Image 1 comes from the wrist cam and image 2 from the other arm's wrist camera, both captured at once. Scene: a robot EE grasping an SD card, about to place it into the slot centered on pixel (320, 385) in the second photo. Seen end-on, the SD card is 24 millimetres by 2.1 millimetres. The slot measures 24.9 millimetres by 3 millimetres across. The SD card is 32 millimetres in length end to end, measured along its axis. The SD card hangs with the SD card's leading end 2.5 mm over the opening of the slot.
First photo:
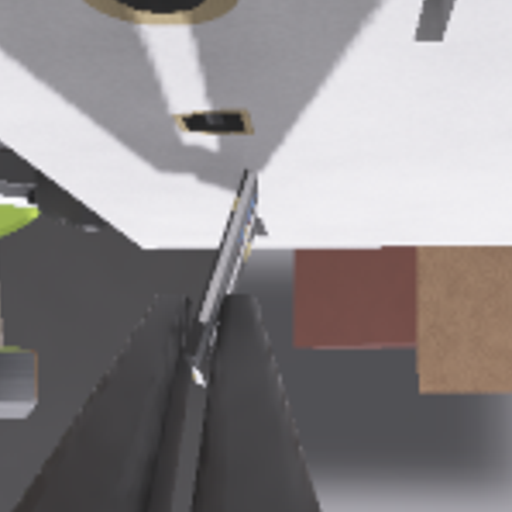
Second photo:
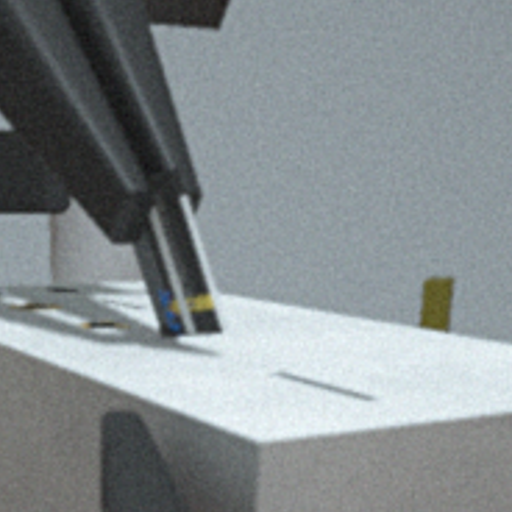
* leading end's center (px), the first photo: (252,198)
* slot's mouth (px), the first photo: (259,228)
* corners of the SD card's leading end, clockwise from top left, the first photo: (245,167), (257,171), (258,224), (247,221)
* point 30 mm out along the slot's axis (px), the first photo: (258,362)
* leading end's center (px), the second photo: (193,335)
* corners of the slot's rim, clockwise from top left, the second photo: (267,373), (280,371), (382,399), (366,400)
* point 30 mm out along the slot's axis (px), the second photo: (334,197)
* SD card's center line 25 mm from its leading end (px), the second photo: (155,214)
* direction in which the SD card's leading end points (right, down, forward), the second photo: [0.32, 0.93, 0.18]
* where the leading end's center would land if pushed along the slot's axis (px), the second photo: (193,347)
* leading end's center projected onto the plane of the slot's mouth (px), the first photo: (252,184)
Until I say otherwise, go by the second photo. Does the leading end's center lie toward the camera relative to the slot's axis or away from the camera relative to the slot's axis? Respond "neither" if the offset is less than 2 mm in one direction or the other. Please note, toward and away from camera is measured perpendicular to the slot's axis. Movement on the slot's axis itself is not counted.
away
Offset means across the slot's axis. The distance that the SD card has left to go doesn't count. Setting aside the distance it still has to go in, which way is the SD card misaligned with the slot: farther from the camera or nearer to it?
Farther
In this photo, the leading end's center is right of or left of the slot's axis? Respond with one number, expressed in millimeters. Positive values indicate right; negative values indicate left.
-23
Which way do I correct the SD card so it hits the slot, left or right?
right
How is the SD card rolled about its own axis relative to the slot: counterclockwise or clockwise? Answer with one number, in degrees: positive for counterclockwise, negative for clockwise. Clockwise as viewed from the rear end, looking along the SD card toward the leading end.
-3
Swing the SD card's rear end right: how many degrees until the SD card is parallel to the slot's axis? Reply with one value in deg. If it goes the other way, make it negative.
20
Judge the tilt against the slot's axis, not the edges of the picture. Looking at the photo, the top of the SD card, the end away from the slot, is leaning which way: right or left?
left
